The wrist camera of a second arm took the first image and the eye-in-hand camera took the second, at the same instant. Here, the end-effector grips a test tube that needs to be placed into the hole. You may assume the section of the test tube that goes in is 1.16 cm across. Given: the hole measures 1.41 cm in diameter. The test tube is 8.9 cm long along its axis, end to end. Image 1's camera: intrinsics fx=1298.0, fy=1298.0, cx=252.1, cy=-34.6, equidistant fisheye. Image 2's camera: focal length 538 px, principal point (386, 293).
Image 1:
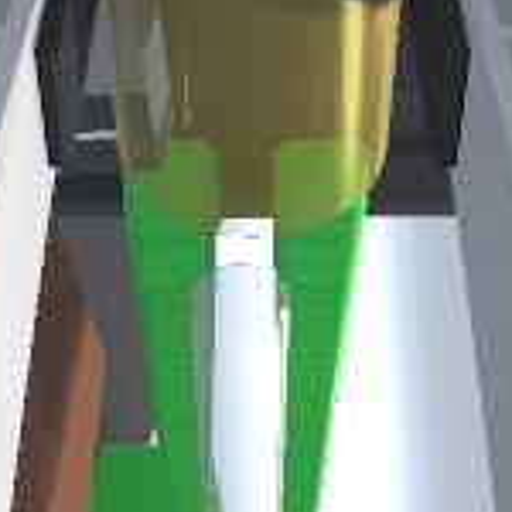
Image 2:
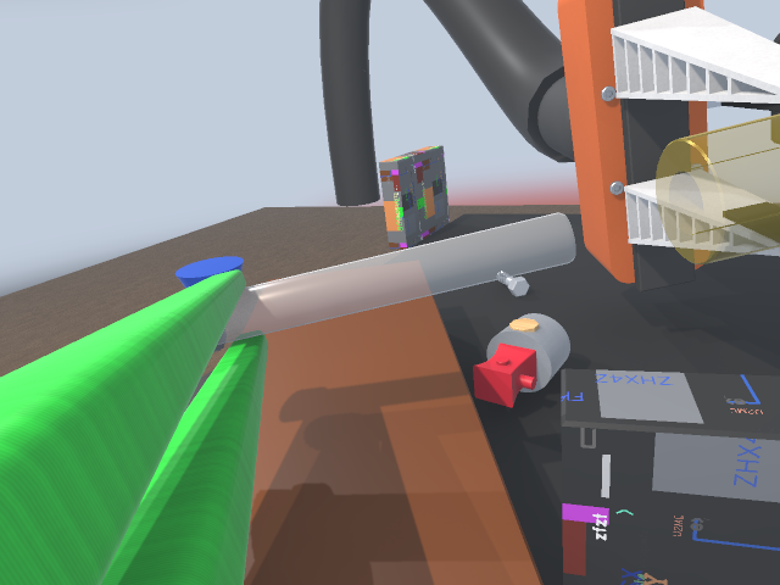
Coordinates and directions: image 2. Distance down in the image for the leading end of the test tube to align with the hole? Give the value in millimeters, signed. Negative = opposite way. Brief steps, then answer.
Tip at (567, 236), hole at (685, 203)
Gap along the axis ≈ 25.8 mm
Pushed straight in, it lands at (684, 209)
Its miss has a component of 5.8 px down in the image
Scale that way ≈ 4.59 px/mm
Offset = 5.8 / 4.59 = 1.3 mm
=> -1.3

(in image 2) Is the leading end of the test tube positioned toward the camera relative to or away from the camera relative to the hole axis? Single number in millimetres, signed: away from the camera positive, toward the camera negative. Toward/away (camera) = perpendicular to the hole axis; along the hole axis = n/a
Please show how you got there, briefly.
Image 2: tip at (567, 236), hole at (685, 203)
Image 1: tip at (240, 296), hole at (252, 139)
Let g be the gap along the axis, d the offset away from image 2's camera, and s the offset downward in image 2
s ≈ 1.3 mm
In image 2 it looks 23.5 mm out along the axis: 0.9 g + 0.44 d = 23.5
In image 1 it looks -1.5 mm across the axis (right is positive): -0.33 d - 0.94 s = -1.5
Solving: g = 25.7 mm, d = 0.8 mm
=> 0.8
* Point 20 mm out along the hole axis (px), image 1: (252, 262)
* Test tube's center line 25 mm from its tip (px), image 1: (241, 412)
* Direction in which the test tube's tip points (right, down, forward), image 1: [0.00, -0.80, -0.61]
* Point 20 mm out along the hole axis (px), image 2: (593, 225)
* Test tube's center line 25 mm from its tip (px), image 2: (457, 262)
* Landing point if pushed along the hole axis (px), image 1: (238, 142)
